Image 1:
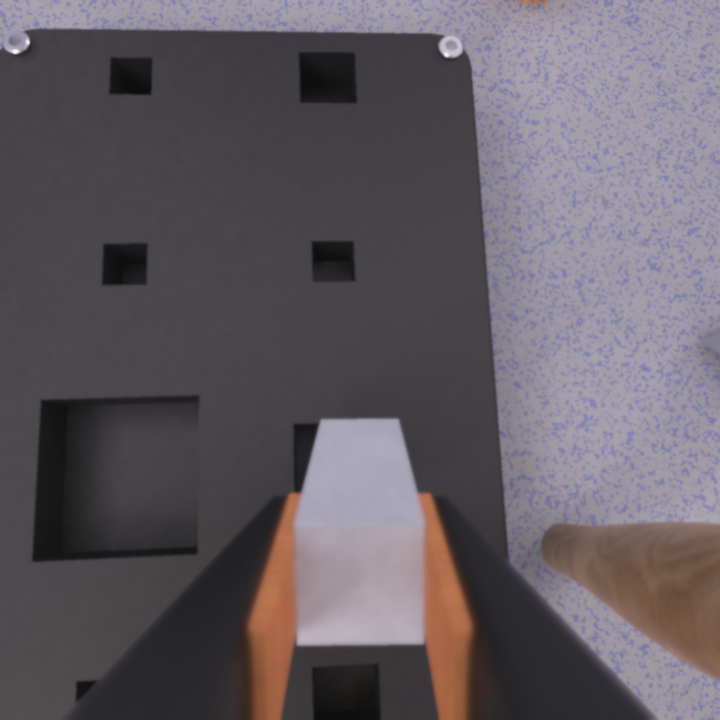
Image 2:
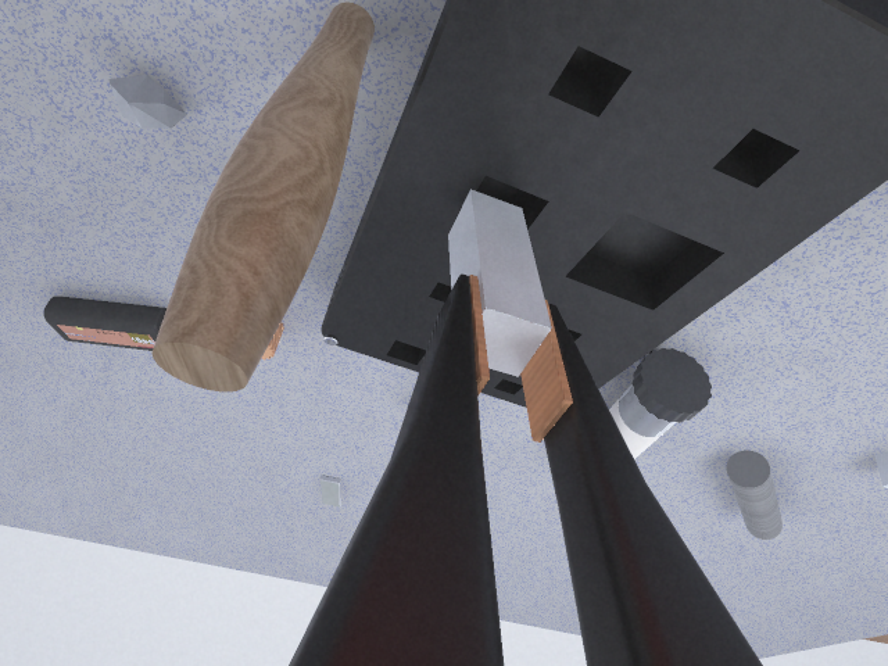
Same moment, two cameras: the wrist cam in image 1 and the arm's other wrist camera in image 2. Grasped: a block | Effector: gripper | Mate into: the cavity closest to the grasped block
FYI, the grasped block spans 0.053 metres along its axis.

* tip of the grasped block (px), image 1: (360, 456)
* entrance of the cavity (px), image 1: (339, 467)
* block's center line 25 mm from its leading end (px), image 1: (360, 500)
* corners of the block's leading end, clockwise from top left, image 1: (321, 419), (398, 418), (398, 492), (322, 493)
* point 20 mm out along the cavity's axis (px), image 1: (342, 467)
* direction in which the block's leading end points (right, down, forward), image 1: [0.00, -0.15, 0.99]
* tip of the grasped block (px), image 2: (484, 221)
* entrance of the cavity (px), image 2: (502, 210)
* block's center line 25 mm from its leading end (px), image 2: (492, 271)
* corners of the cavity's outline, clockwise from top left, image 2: (485, 175), (549, 201), (518, 242), (459, 219)
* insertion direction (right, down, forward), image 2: [0.16, -0.82, 0.56]
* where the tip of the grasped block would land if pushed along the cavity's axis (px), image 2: (486, 210)
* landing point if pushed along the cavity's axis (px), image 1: (358, 456)
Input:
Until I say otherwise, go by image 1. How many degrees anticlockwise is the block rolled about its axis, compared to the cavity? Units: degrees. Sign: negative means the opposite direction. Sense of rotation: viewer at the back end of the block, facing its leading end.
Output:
-1
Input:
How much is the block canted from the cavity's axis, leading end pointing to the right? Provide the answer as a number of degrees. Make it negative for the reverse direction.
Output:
3
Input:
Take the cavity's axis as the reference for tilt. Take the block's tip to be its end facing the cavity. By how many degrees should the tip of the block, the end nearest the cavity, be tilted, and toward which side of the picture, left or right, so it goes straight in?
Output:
3° to the left
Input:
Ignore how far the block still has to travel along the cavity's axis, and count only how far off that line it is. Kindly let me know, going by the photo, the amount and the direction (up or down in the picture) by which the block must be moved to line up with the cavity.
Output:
Down, 2.4 mm
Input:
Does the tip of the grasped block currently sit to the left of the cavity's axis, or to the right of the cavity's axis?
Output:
right
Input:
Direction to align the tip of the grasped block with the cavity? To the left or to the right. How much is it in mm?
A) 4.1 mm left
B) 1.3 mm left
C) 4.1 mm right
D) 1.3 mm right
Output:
A
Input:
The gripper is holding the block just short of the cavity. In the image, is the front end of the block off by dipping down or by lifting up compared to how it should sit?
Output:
up
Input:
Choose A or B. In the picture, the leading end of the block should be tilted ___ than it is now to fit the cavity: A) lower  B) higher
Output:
A
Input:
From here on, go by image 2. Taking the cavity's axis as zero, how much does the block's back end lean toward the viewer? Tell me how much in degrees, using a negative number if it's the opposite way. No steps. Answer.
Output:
16
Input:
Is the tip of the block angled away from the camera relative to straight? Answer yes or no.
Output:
yes
